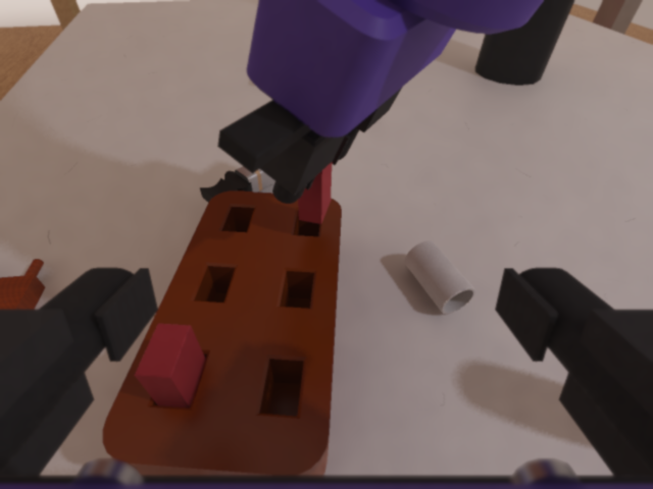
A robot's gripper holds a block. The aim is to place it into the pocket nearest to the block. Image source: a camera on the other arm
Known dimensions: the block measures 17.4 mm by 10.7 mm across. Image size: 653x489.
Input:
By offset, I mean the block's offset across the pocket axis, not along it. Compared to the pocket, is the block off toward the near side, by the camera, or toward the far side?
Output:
Toward the near side, 5.1 mm.
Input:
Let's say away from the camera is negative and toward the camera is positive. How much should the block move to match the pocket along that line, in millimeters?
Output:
-5.1 mm
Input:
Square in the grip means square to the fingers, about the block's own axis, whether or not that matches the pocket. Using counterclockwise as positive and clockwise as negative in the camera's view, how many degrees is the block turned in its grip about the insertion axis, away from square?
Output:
+17°
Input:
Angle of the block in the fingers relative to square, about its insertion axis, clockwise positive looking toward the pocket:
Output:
-17°
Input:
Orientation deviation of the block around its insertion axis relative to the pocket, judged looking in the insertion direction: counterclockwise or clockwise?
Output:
clockwise
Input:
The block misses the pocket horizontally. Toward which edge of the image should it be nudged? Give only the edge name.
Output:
left
